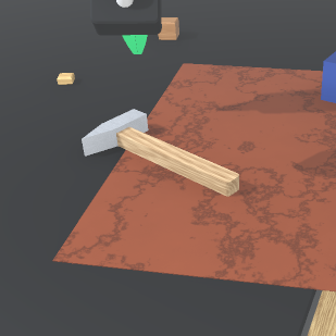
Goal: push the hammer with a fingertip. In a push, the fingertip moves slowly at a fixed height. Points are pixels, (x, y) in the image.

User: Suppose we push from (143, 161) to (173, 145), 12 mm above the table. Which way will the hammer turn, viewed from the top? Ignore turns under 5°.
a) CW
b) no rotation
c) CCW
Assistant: c

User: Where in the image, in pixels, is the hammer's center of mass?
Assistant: (124, 133)

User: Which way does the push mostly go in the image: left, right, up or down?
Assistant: right
